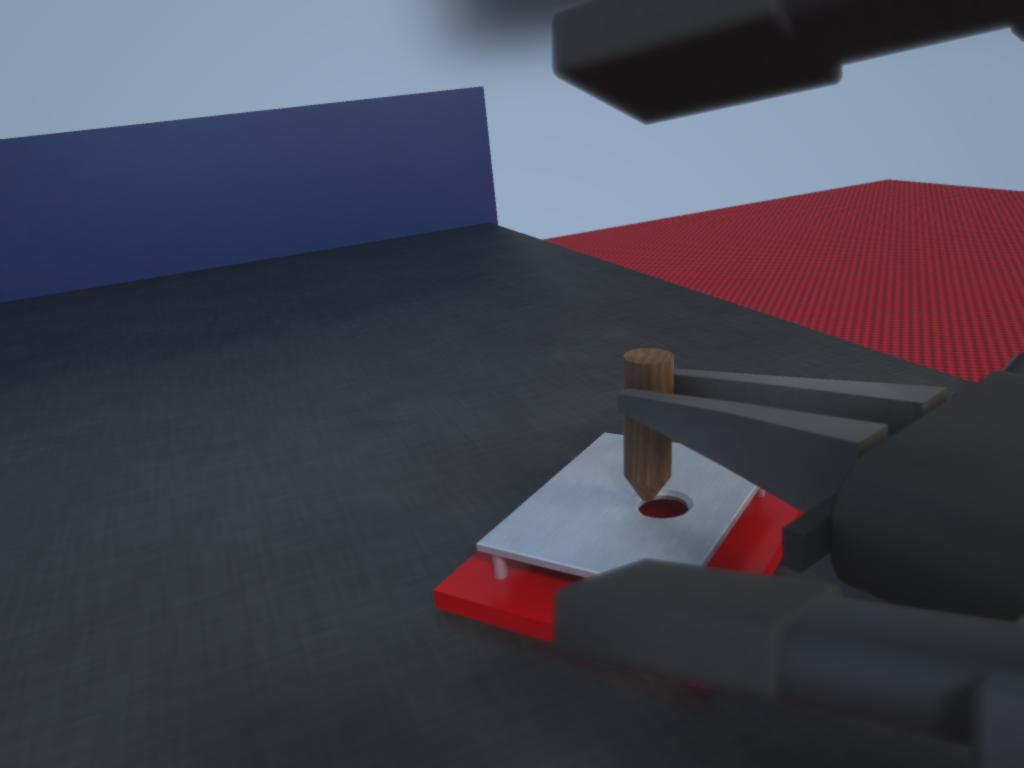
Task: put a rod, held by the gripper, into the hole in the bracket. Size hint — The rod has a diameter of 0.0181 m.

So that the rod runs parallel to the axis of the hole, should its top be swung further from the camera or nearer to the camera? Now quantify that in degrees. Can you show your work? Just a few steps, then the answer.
If it were straight, the rod would be seen about 62° from end-on
It's seen about 61° from end-on
Its top leans 62 - 61 = 1° nearer to the camera, so its bottom points further from the camera
So: 1° further
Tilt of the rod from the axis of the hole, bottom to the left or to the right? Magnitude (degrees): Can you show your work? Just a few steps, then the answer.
Bottom at (647, 498)
50 mm back along its center line: (648, 378)
If it were straight, that would be at (641, 377)
The difference has a component of 7.3 px to the right
At about 2.77 px/mm, that's 7.3 / 2.77 = 2.6 mm
Its top leans asin(2.6 / 50) = 3° that way, so its bottom points to the left
So: 3° left
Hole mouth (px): (662, 503)
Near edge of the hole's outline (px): (663, 515)
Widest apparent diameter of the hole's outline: 51 px
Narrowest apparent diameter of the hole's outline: 24 px
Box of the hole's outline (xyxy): [637, 491, 688, 515]
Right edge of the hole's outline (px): (688, 502)
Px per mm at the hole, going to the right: 2.6
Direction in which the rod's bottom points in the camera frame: [0.05, 0.93, 0.36]
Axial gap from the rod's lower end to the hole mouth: 1.3 mm
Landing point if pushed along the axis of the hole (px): (647, 501)
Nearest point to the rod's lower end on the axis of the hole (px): (662, 500)
